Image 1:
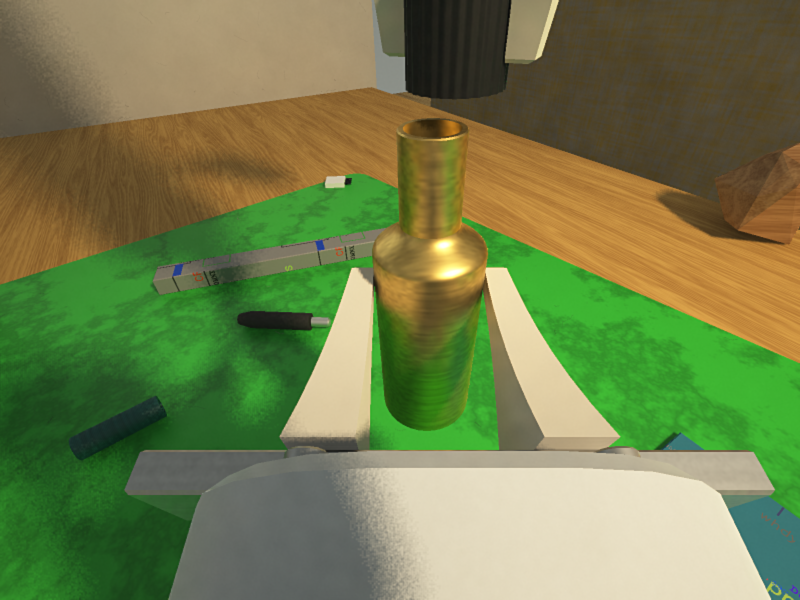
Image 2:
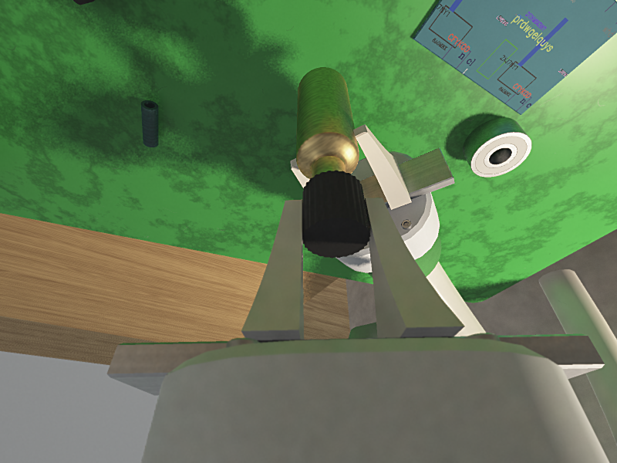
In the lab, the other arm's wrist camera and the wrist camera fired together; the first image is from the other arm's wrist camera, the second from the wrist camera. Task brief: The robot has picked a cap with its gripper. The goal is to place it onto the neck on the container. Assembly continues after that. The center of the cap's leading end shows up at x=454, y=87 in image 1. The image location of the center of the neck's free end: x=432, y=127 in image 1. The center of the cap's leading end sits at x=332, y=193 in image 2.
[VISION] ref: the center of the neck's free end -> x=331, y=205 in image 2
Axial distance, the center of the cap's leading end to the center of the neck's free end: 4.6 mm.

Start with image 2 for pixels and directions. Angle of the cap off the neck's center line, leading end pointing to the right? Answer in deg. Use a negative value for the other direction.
0.4

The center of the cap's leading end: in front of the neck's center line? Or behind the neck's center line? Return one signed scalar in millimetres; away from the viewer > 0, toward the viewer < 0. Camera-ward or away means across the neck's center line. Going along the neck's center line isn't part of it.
-10.4

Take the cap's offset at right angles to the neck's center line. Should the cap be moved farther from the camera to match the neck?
Yes
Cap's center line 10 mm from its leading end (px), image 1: x=458, y=22
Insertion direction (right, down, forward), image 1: [0.03, 0.77, 0.64]
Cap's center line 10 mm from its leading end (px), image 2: x=334, y=217
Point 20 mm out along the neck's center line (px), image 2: x=334, y=252
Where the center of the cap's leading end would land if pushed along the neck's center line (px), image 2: x=331, y=183
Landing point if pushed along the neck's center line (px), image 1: x=453, y=113
